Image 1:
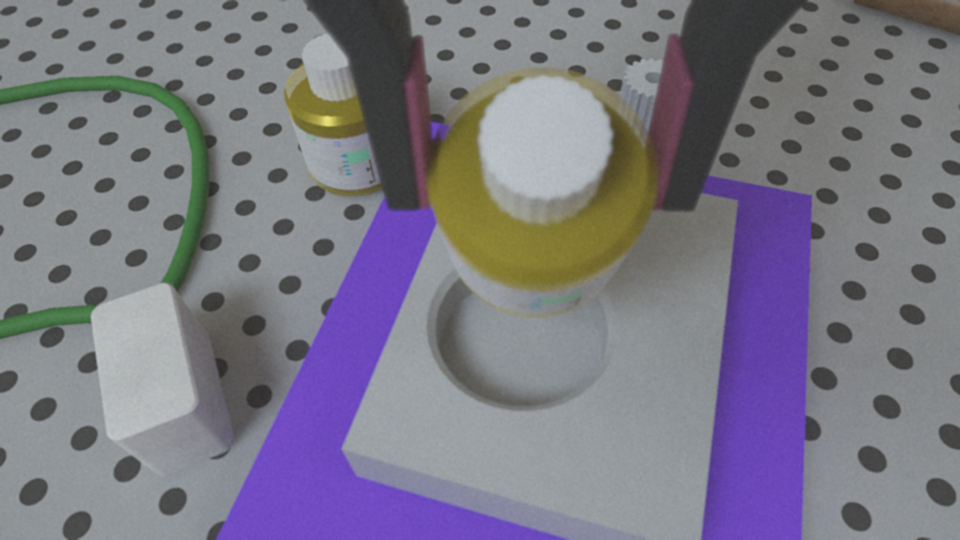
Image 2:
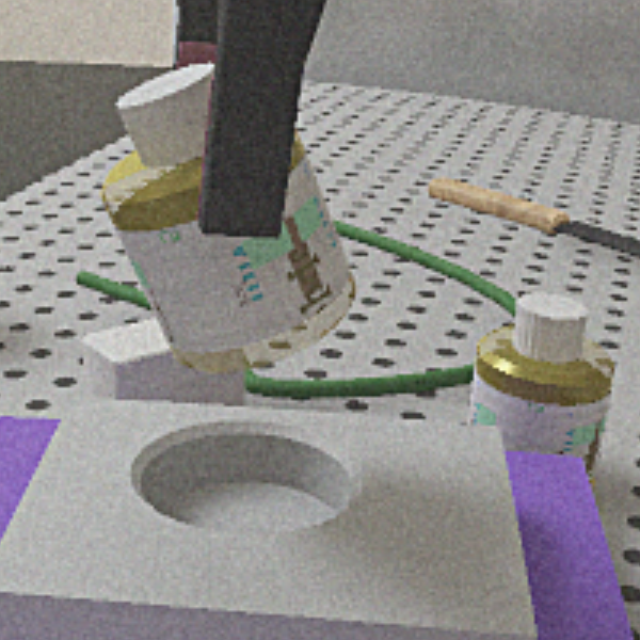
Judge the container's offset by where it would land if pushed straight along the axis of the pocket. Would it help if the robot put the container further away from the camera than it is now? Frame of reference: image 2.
Yes

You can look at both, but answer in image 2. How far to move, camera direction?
1 mm away from the camera.

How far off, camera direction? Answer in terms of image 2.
1 mm too close to the camera.

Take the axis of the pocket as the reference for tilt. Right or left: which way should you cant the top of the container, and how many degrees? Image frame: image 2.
Right, 22 degrees

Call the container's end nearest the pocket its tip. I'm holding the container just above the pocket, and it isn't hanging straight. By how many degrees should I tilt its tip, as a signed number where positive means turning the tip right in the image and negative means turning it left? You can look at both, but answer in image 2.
-22°

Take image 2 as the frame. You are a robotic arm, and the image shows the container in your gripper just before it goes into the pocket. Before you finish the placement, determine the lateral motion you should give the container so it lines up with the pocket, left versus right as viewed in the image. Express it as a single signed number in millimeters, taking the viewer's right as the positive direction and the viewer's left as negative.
-3 mm

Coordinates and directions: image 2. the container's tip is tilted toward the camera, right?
no

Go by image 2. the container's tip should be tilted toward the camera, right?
yes

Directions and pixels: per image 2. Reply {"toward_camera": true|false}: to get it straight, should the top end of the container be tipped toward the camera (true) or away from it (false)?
{"toward_camera": false}
